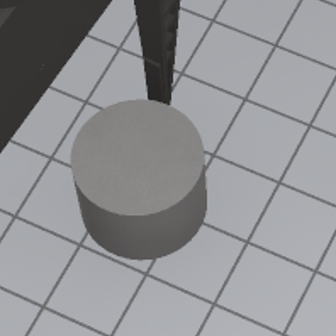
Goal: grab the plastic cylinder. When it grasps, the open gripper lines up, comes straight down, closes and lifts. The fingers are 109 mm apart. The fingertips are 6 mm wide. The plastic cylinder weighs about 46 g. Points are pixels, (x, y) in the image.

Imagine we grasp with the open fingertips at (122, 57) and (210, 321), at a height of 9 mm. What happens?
It's held firmly, and lifts cleanly.
